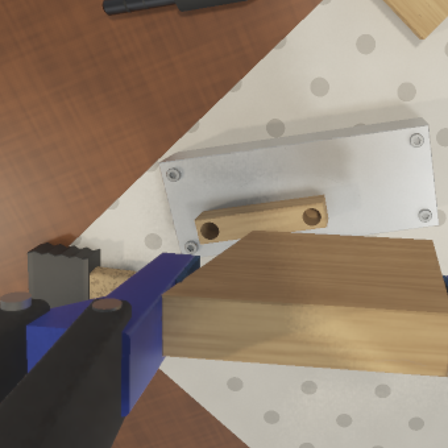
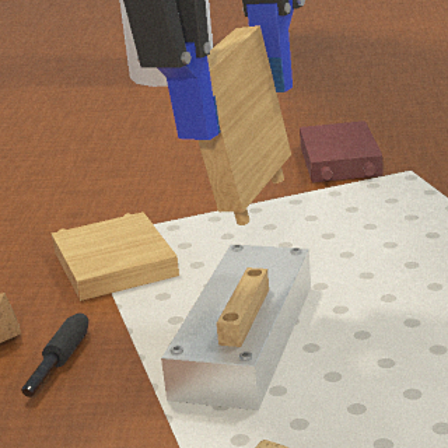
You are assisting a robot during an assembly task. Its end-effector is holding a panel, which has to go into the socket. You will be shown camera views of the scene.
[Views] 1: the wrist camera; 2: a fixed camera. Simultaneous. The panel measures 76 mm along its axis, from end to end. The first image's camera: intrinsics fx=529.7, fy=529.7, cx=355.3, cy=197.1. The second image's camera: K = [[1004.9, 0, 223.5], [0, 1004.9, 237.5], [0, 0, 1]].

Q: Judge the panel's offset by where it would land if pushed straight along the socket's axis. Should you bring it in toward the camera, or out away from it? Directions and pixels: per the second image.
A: In toward the camera
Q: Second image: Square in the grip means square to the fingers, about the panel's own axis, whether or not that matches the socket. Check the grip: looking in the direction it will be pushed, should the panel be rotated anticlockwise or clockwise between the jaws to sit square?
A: It should be rotated clockwise between the jaws.
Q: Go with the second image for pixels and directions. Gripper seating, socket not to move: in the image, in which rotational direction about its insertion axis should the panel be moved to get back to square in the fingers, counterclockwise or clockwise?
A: Clockwise
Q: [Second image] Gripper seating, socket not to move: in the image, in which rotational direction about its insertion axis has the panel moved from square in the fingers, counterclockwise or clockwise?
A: Counterclockwise
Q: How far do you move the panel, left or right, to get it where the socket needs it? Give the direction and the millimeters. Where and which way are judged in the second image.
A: 12.1 mm left
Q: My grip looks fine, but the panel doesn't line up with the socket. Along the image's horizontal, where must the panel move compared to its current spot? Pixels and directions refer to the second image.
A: To the left of it.
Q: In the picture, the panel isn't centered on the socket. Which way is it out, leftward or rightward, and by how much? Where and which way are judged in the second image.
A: Rightward, 12.1 mm
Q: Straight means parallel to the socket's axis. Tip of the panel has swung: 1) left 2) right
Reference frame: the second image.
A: 2
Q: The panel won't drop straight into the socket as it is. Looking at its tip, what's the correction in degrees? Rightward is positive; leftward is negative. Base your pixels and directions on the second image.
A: -9.5°
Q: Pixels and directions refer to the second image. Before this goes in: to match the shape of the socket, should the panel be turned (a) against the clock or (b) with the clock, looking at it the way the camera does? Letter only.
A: a
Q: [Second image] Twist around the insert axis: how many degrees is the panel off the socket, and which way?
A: 9.9°, clockwise
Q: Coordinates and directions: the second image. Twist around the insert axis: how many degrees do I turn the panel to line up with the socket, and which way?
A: 9.9°, counterclockwise
